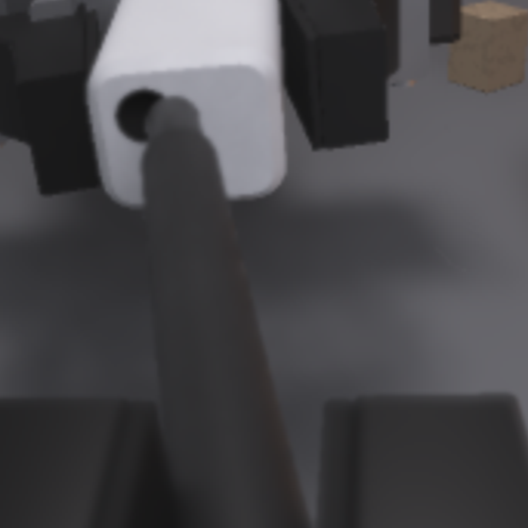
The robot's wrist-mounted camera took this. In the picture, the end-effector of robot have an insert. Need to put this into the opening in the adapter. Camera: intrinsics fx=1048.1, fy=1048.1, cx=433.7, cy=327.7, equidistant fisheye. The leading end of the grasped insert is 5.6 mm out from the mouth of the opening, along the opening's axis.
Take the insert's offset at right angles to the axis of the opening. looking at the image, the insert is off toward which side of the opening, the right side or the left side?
the right side
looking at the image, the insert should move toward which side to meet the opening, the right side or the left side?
the left side
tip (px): [173, 120]
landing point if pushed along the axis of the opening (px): [176, 101]
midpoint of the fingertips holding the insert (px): [255, 497]
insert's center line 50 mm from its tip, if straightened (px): [132, 377]
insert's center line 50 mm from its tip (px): [208, 342]
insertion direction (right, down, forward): [-0.14, -0.60, 0.79]
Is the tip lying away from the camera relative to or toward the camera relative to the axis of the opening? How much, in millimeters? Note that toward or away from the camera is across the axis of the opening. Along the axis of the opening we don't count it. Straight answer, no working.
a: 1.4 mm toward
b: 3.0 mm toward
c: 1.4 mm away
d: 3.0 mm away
b
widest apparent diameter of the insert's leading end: 53 px
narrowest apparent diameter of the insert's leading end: 49 px
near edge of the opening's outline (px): [150, 91]
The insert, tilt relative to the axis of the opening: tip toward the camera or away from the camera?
away
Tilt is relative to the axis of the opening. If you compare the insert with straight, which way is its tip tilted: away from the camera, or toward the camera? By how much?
Away from the camera, 5.3 degrees
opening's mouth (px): [145, 116]
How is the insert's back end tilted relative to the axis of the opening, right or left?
right
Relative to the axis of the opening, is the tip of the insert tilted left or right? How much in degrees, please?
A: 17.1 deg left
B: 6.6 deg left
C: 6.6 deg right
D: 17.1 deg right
B
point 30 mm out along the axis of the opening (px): [117, 238]
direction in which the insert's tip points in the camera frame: [-0.27, -0.54, 0.80]
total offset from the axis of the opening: 4.7 mm
